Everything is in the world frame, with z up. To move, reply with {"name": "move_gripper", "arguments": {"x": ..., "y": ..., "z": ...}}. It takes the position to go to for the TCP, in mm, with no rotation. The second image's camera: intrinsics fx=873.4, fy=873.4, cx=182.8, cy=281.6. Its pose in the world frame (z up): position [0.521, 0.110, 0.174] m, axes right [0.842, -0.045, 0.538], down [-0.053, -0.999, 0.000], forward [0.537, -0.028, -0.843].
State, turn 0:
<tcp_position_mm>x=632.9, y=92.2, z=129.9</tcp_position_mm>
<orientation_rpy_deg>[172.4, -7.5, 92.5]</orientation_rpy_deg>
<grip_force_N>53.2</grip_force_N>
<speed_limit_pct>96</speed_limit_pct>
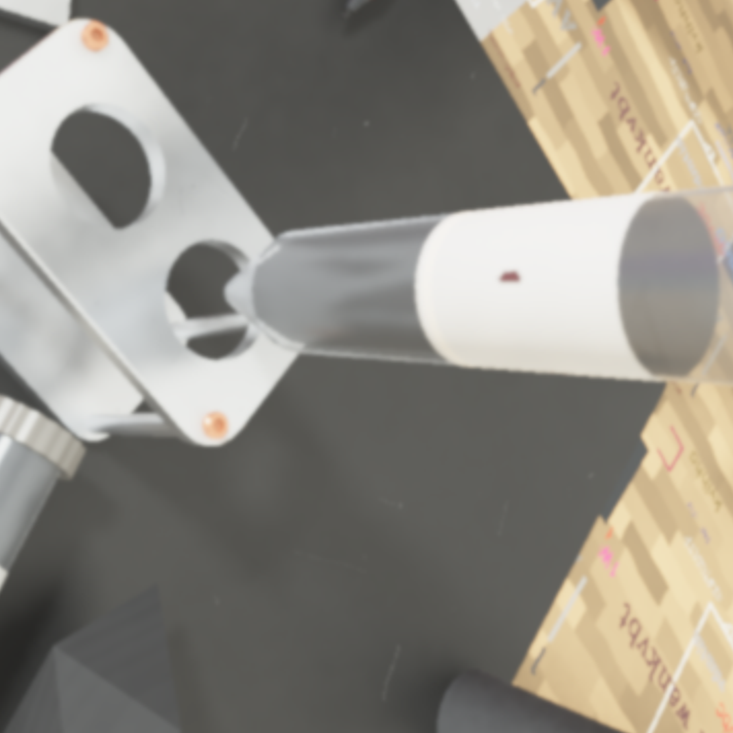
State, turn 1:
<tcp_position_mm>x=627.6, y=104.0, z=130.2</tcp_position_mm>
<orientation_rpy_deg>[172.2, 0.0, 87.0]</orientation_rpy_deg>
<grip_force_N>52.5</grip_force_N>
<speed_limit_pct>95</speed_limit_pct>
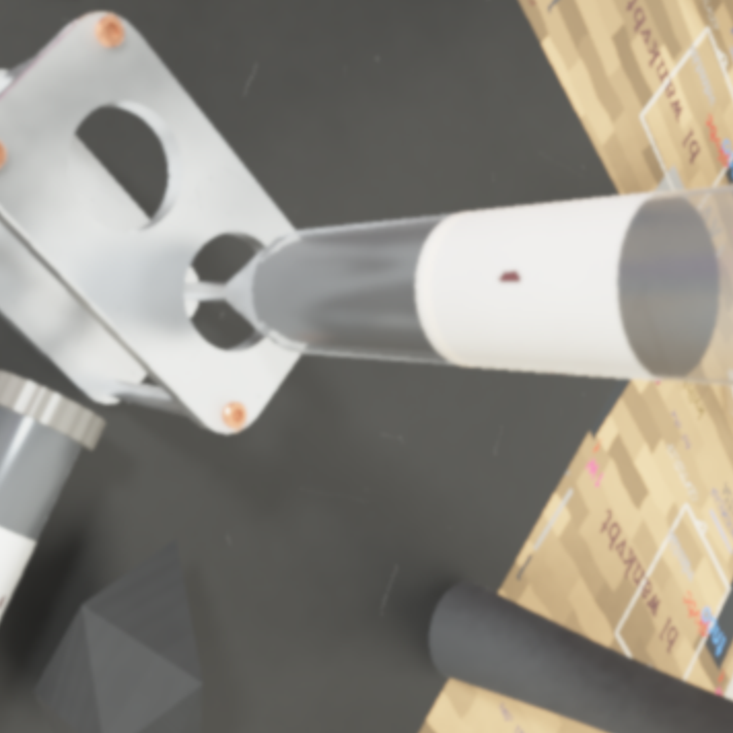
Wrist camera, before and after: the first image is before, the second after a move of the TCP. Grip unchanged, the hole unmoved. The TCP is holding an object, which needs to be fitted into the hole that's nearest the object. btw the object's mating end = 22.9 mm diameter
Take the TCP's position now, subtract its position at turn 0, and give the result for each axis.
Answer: x=-5.3, y=11.8, z=0.3
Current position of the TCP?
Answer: x=627.6, y=104.0, z=130.2
